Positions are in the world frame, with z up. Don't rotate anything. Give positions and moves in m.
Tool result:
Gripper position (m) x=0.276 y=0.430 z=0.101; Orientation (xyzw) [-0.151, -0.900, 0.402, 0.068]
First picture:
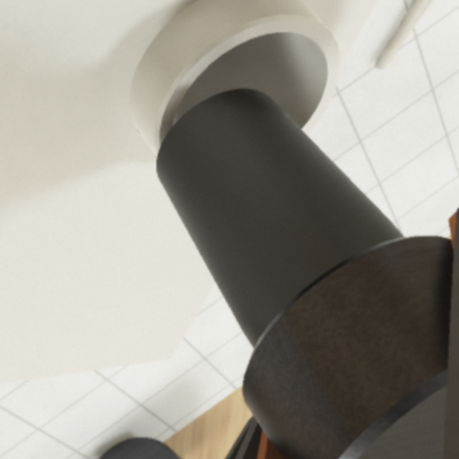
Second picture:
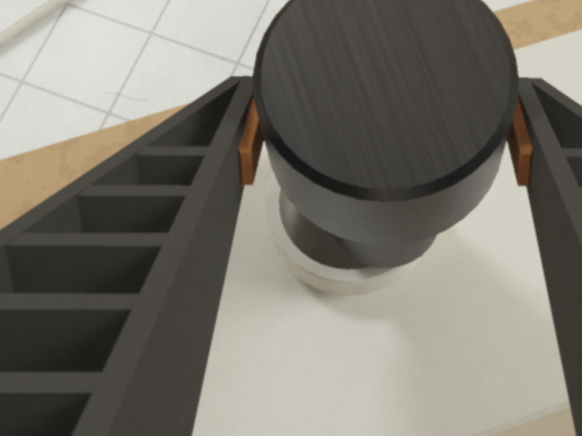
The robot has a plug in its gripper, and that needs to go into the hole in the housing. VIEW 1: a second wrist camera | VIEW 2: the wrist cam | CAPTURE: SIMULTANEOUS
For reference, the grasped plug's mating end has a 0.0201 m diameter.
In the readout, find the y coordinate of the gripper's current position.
0.430
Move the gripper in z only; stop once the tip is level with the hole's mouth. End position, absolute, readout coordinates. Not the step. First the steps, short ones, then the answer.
Now at x=0.276 y=0.430 z=0.101
Move by x=0.000 y=0.000 z=-0.002
x: 0.276 + 0.000 = 0.276
y: 0.430 + 0.000 = 0.430
z: 0.101 - 0.002 = 0.099
Answer: x=0.276 y=0.430 z=0.099
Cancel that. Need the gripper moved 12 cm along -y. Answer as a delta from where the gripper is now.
x=0.000 y=-0.120 z=0.000
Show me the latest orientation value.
[-0.151, -0.900, 0.402, 0.068]
